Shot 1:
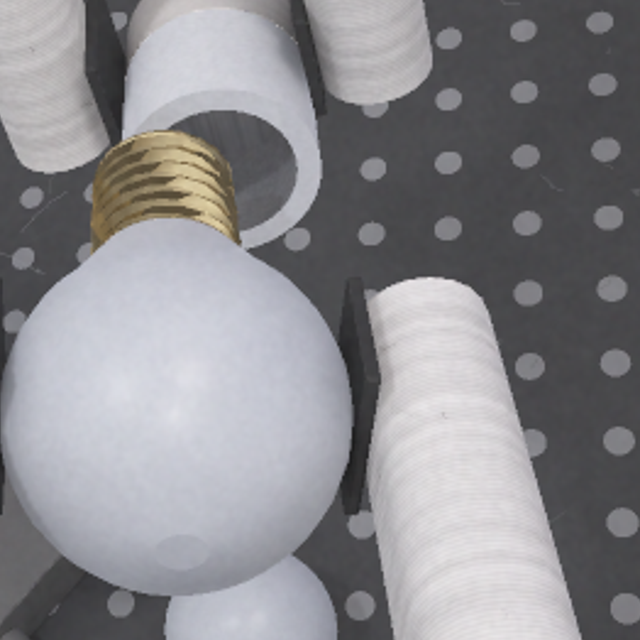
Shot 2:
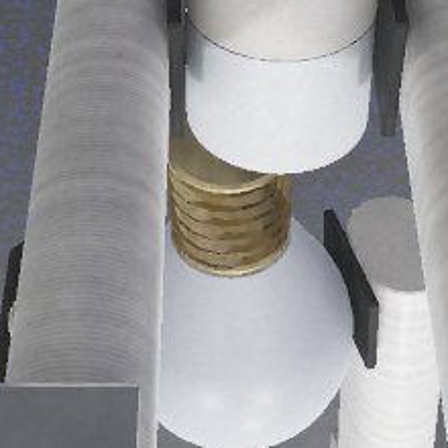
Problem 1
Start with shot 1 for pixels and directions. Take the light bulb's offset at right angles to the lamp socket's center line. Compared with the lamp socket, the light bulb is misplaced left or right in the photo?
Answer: Left
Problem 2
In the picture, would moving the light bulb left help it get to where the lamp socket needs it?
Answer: No
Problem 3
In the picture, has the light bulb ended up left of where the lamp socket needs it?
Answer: Yes
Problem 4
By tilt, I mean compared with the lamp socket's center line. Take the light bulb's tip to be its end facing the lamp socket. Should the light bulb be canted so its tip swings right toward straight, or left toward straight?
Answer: Right
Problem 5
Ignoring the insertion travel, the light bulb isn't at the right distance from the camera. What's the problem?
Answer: It's too close to the camera.
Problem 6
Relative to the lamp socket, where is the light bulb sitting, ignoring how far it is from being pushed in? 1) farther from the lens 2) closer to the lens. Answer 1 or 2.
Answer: 2
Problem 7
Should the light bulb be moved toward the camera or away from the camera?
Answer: away from the camera
